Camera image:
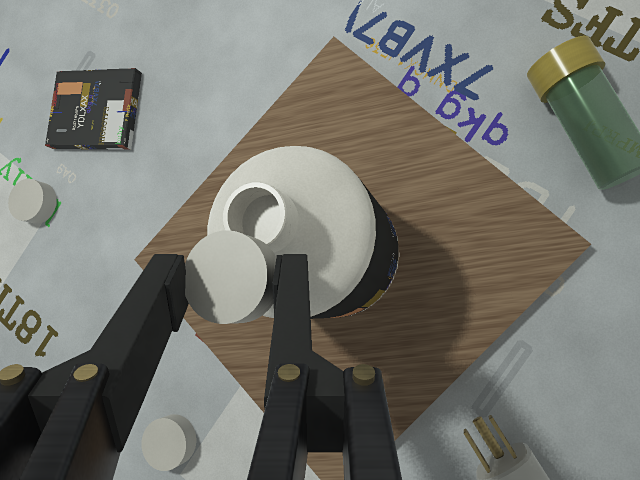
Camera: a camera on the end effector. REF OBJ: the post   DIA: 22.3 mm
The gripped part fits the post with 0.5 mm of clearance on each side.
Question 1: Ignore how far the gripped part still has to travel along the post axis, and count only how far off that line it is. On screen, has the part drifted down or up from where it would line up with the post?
Down
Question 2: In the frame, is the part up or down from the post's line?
It's down from the line in the frame.
